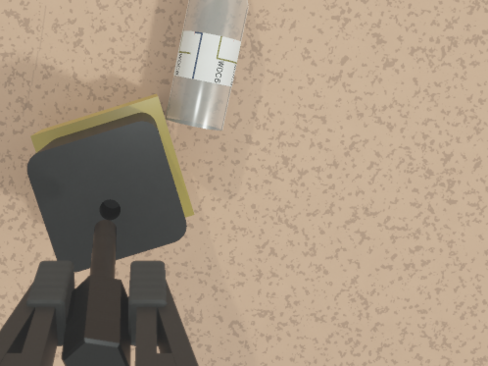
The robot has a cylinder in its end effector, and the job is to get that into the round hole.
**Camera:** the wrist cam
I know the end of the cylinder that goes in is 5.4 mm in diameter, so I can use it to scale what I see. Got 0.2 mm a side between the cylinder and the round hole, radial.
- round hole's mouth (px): x=110, y=209
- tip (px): x=105, y=229
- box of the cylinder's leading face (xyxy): [94, 219, 116, 238]
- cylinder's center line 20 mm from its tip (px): x=101, y=282
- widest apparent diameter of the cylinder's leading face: 22 px
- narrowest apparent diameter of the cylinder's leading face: 19 px
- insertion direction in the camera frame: [-0.02, -0.12, 0.99]
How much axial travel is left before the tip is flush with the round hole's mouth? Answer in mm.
Can't tell exactly when looking along the axis: roughly 9 to 26 mm. A side view would settle it.
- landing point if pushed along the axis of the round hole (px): x=109, y=209
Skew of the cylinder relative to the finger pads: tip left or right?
left
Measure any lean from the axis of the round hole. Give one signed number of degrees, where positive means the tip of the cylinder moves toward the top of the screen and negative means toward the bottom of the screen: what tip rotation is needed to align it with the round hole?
-18
